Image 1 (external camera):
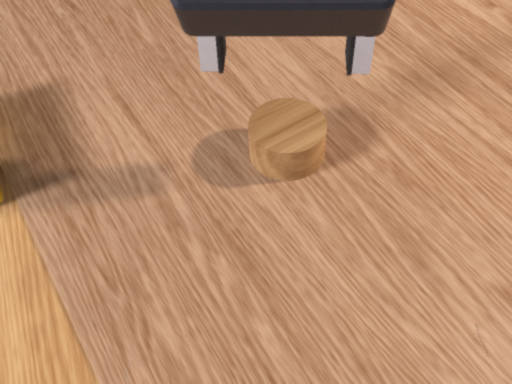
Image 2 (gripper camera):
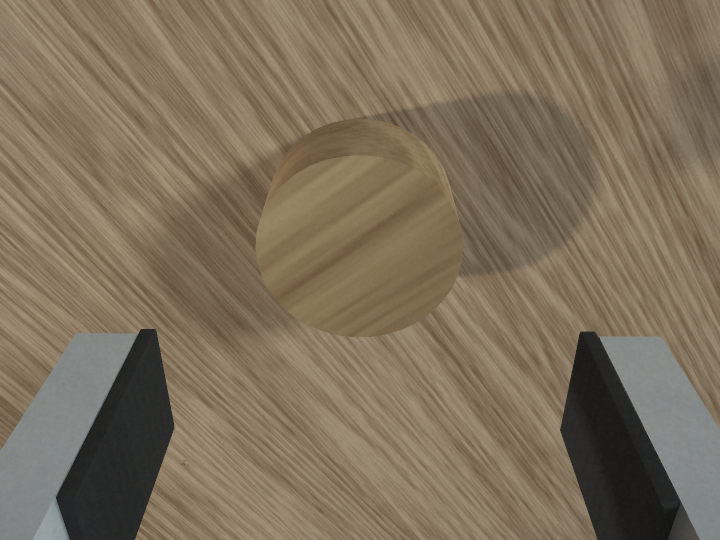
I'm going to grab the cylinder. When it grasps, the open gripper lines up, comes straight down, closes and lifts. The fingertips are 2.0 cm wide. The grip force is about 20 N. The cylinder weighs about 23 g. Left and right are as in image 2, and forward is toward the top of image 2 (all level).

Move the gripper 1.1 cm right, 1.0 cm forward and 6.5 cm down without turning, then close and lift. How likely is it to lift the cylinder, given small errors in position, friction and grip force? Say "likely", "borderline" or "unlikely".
unlikely

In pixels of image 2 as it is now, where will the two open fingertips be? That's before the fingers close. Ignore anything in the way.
[282, 164] and [551, 165]

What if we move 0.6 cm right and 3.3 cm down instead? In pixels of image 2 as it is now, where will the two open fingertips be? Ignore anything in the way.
[241, 272] and [557, 273]

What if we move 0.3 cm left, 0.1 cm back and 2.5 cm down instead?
[187, 298] and [519, 300]

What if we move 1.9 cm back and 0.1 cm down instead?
[184, 464] and [549, 467]

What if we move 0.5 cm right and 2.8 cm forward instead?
[172, 217] and [637, 219]
